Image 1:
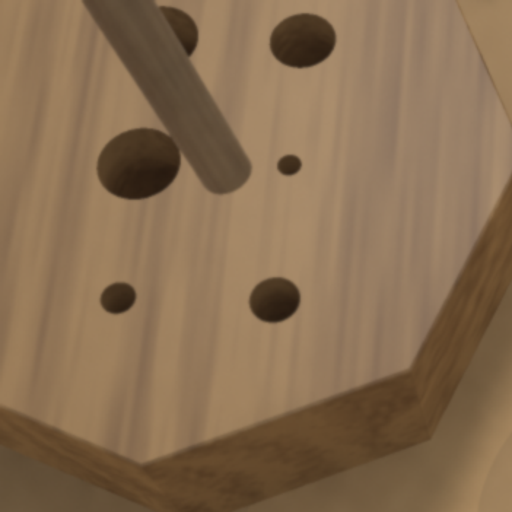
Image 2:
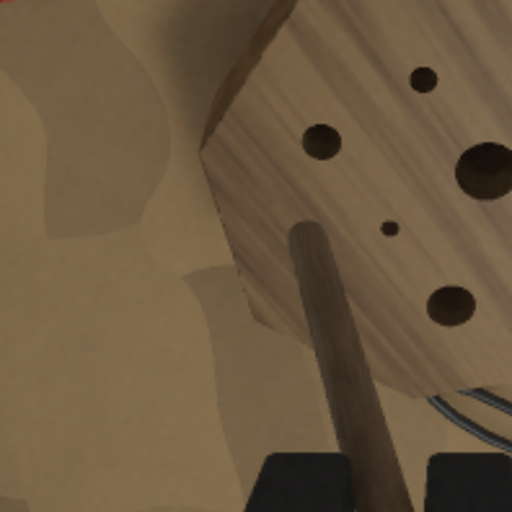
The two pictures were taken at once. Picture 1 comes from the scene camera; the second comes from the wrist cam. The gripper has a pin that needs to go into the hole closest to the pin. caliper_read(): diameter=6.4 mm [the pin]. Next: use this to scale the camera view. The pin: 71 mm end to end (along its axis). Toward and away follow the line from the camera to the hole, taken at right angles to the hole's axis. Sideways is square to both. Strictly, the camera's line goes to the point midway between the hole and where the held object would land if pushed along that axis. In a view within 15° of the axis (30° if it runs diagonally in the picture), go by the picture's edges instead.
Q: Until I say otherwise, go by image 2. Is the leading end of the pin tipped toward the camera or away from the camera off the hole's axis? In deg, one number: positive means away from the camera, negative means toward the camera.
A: 2
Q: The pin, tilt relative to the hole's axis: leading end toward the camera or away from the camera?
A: Away
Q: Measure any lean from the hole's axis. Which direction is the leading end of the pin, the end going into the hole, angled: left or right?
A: left
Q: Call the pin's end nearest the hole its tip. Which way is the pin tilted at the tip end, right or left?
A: Left
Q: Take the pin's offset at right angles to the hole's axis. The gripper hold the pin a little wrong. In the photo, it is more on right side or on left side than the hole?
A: Left side
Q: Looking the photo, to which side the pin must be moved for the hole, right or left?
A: Right
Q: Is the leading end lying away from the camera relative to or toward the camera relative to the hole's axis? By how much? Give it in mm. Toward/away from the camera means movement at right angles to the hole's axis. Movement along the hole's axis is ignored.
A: Away, 0.6 mm
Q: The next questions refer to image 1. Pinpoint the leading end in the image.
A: x=226, y=172
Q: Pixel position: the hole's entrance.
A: x=274, y=299
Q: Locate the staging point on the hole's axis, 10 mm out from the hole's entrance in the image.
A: x=259, y=265
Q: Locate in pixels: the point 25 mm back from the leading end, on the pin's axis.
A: x=134, y=26
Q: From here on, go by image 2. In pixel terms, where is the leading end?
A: x=306, y=238
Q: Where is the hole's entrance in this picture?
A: x=321, y=142
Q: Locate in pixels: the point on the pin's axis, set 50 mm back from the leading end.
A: x=364, y=439
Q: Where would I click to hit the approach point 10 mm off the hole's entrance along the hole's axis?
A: x=319, y=167
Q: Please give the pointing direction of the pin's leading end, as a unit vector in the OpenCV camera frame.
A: [-0.28, -0.52, 0.81]
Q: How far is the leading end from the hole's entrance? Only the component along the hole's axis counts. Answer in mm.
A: 33.6 mm
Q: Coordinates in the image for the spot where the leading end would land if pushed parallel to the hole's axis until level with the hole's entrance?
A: x=316, y=144
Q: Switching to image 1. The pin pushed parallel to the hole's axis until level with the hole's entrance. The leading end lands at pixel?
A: x=282, y=301
